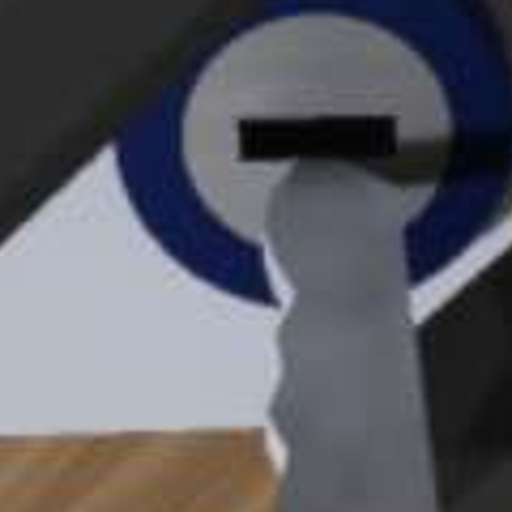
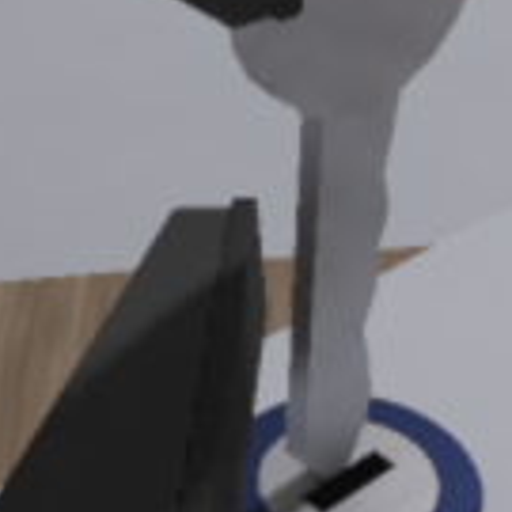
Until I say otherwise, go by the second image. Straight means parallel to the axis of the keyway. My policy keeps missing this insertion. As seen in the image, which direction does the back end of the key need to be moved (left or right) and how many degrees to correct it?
Right, 2 degrees
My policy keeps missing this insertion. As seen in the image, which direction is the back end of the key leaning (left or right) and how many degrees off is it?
Left, 2 degrees
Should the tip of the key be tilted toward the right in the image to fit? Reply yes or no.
no
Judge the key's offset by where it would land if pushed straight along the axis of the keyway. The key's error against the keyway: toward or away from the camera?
Away
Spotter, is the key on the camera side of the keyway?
No
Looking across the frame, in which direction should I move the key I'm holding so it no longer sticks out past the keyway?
To the right.
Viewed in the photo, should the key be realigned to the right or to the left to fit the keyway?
Right
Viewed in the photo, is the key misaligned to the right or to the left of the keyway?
Left
